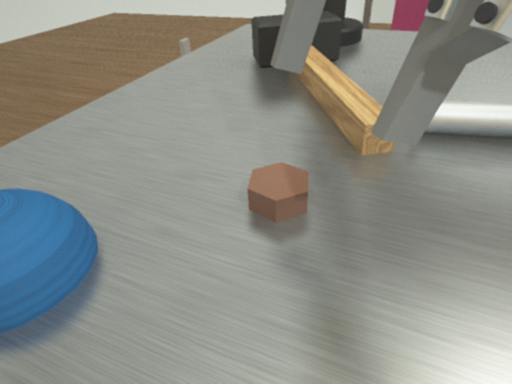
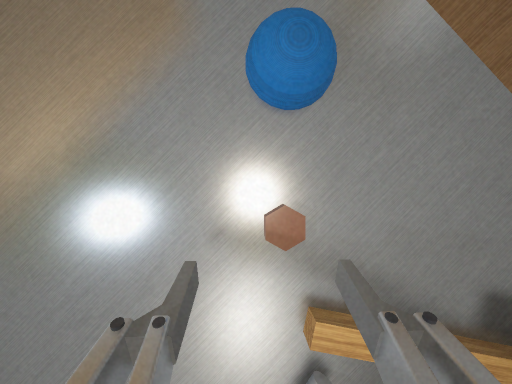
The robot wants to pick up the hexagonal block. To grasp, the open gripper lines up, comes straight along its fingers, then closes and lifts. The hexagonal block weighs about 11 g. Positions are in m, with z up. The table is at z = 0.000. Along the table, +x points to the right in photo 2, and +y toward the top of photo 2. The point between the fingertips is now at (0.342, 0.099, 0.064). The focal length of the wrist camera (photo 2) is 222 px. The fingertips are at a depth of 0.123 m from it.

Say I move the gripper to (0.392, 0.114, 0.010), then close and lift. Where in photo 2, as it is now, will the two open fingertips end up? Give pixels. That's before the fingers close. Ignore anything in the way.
(276, 227) and (371, 226)

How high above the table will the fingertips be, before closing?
0.010 m

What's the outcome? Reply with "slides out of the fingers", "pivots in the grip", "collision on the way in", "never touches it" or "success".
collision on the way in

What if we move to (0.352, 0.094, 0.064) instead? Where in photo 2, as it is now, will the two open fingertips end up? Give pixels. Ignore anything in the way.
(215, 282) and (353, 280)

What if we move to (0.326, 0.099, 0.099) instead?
(136, 307) and (331, 303)
